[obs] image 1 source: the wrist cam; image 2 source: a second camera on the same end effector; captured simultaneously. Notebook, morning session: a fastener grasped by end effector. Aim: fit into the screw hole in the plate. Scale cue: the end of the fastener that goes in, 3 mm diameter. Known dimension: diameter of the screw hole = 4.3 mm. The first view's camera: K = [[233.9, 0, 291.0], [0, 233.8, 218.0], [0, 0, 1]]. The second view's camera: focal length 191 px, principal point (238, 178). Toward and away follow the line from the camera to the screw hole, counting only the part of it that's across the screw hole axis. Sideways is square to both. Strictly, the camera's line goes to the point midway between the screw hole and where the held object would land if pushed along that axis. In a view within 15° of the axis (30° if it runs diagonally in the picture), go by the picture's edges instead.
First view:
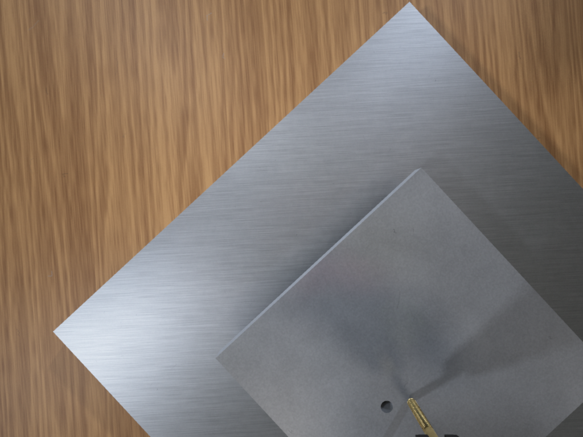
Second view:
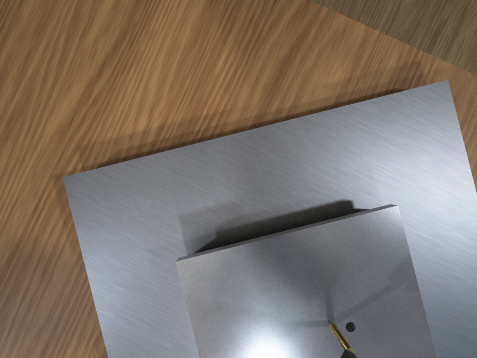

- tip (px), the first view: (411, 402)
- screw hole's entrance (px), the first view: (386, 406)
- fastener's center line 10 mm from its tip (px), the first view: (426, 427)
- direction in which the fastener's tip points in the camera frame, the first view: [0.05, 0.03, 1.00]
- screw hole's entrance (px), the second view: (350, 327)
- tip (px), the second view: (332, 325)
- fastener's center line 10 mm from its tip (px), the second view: (346, 347)
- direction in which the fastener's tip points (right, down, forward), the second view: [-0.03, -0.05, 1.00]
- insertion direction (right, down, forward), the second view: [0.00, 0.00, 1.00]
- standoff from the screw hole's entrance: 1.3 mm
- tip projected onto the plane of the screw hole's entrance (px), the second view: (331, 323)
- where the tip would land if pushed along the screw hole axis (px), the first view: (409, 399)

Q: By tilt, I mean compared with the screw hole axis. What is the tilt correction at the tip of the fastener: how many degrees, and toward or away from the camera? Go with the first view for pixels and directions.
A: 3° toward the camera
